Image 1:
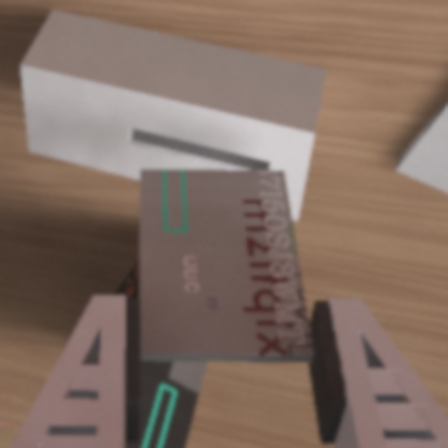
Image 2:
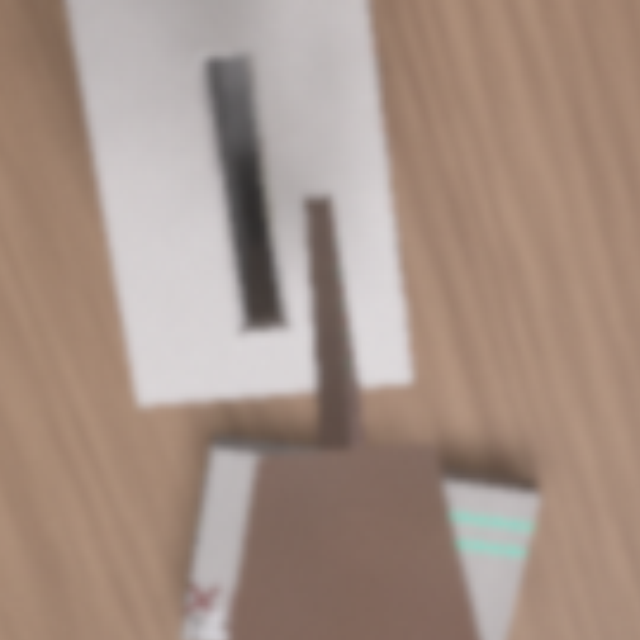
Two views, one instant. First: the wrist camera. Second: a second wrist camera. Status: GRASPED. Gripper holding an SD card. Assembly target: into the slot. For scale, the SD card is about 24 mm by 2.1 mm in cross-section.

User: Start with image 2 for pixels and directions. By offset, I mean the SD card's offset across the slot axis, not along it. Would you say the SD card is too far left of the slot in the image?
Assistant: No

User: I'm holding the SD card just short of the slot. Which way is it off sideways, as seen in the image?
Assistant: Right.

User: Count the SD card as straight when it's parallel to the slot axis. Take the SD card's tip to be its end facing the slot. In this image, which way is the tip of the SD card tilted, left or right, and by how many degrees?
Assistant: Left, 2 degrees

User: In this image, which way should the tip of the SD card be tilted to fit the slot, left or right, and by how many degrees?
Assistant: Right, 2 degrees

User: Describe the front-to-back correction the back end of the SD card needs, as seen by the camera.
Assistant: Leaning toward the camera

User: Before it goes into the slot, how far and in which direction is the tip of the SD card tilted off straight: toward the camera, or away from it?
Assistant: 17° toward the camera

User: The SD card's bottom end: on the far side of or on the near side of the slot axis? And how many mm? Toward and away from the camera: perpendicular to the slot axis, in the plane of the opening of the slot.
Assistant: 3.7 mm to the far side

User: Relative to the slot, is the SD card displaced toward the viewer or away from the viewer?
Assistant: Away from the viewer
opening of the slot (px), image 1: [196, 152]
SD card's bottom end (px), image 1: [212, 172]
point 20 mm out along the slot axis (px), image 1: [167, 244]
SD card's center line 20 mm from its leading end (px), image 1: [220, 280]
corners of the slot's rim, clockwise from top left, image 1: [130, 129], [267, 163], [265, 175], [129, 142]
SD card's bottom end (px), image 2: [333, 297]
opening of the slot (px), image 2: [244, 196]
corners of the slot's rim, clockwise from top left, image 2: [203, 61], [245, 57], [283, 323], [243, 327]
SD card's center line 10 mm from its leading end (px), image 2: [341, 405]
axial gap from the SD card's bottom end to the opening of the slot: 8.9 mm
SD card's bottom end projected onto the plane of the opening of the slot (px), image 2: [330, 235]
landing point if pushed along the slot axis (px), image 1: [223, 133]
